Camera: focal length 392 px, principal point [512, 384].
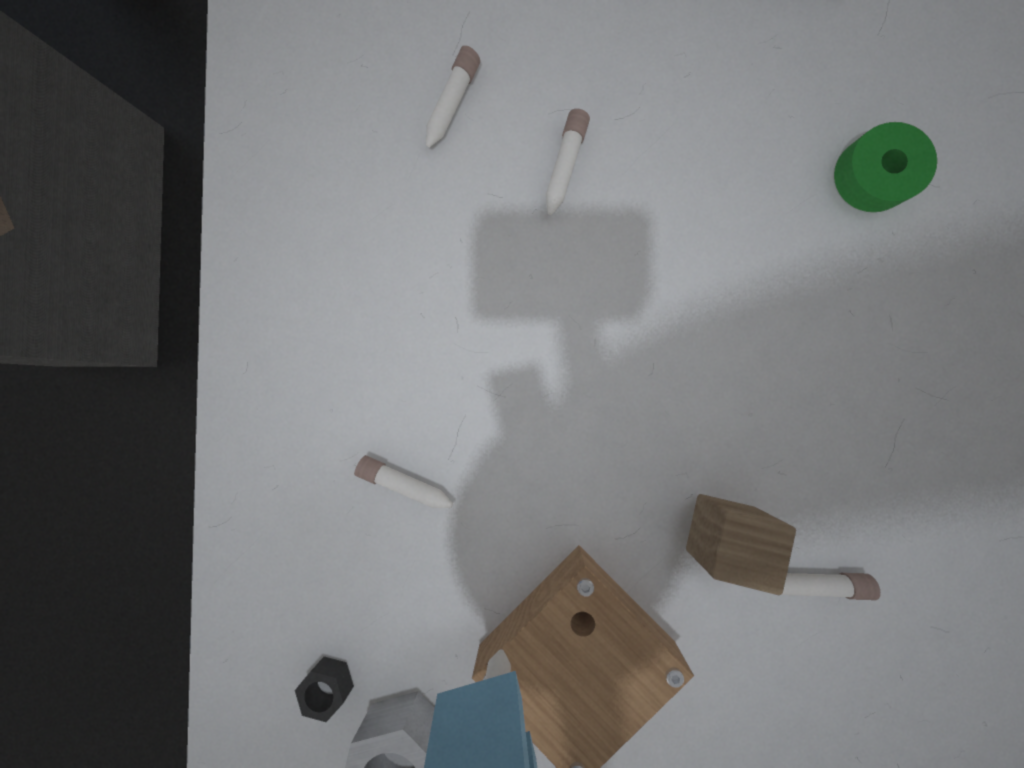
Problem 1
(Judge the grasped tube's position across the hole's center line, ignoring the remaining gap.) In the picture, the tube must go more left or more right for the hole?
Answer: More right
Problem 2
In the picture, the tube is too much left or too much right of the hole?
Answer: Too much left
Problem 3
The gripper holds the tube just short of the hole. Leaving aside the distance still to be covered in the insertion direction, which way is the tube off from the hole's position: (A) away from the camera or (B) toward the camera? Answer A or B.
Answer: A
